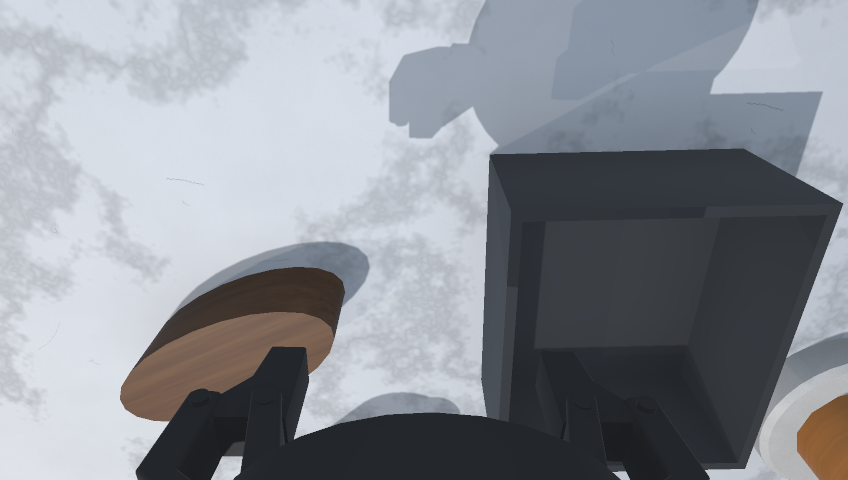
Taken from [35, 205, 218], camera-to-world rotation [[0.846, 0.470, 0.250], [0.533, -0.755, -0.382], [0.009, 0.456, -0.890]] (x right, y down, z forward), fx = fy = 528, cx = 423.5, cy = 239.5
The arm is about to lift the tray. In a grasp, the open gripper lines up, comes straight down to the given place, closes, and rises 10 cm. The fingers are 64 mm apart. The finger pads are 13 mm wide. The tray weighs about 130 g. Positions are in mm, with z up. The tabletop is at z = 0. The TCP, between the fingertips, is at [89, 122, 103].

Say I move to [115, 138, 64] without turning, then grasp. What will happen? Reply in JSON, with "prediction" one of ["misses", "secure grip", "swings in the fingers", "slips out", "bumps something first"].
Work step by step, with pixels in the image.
Open fingertips: [419, 289] and [603, 293]
Their height above the table: 64 mm
Way in: clear.
Between the pads: nothing. They close 4 mm short of it.
Answer: {"prediction": "misses"}

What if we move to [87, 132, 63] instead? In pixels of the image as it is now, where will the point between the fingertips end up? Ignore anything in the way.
[433, 266]

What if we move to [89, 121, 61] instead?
[419, 290]

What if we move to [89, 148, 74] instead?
[467, 247]

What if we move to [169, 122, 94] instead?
[629, 448]

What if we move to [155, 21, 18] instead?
[427, 437]

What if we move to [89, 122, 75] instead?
[422, 309]

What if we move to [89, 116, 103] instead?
[411, 382]
